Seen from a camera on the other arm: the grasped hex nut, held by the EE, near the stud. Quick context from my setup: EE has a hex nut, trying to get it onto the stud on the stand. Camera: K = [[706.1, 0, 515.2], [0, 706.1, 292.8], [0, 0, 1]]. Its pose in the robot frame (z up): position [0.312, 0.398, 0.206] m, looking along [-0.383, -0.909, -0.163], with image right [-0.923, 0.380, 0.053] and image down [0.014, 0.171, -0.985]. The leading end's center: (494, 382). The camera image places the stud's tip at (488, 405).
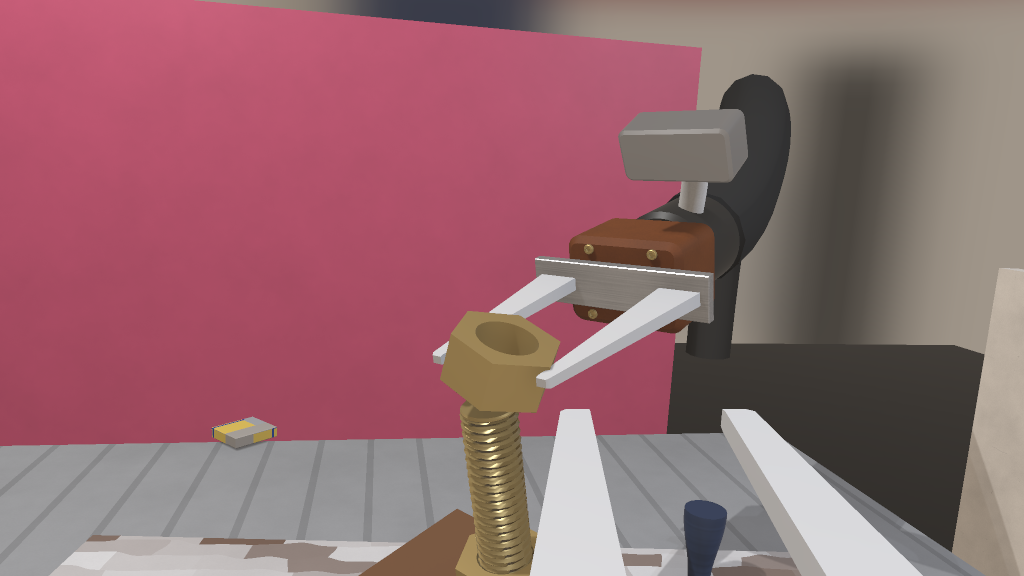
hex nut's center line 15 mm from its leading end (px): (503, 349)
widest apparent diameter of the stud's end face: 54 px
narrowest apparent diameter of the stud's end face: 25 px
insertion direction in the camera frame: [0.09, 0.95, 0.31]
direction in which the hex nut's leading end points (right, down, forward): [-0.24, 0.88, 0.40]
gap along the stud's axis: 11 mm
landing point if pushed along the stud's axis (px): (497, 408)
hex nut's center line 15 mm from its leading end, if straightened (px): (490, 347)

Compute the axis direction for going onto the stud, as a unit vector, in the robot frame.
[-0.19, -0.09, -0.98]

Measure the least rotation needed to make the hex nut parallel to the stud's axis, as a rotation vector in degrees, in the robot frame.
[13, 15, -4]

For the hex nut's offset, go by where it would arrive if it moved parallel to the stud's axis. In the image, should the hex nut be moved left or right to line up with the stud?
Left

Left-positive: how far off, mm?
-4 mm

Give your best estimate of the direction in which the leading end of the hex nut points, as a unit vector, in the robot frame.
[0.08, -0.31, -0.95]

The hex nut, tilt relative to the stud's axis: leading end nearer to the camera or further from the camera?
further

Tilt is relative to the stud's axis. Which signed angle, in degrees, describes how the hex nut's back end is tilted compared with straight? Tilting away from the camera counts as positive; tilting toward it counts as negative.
-8.0°

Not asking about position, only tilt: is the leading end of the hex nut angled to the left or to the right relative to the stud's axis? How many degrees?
18.7° left

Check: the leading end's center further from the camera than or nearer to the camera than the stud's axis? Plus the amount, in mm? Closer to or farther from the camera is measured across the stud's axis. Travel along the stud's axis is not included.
4 mm nearer

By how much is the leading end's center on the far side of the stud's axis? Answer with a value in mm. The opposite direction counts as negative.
-4

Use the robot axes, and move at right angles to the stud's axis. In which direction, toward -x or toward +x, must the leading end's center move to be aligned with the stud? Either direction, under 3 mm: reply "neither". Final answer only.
neither
